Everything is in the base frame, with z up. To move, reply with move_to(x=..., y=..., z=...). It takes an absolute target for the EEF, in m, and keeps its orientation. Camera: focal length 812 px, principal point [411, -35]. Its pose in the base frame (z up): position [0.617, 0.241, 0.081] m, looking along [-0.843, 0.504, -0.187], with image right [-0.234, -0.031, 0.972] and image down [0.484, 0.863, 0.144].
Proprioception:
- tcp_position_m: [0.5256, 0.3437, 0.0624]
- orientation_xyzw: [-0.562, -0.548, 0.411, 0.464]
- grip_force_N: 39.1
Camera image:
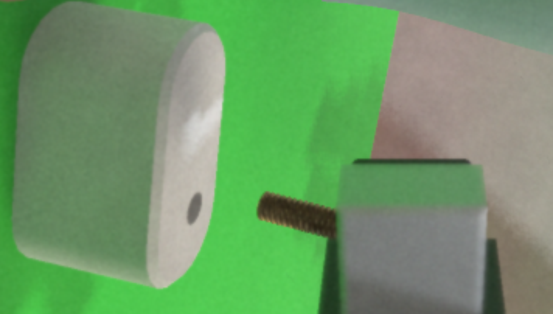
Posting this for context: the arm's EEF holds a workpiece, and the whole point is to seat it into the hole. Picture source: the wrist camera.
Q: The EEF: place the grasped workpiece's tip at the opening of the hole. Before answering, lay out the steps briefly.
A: Now at [0.5256, 0.3437, 0.0624]
Move by [0.0013, 0.0027, -0.0121]
x: 0.5256 + 0.0013 = 0.5269
y: 0.3437 + 0.0027 = 0.3464
z: 0.0624 - 0.0121 = 0.0503
So: move_to(x=0.5269, y=0.3464, z=0.0503)
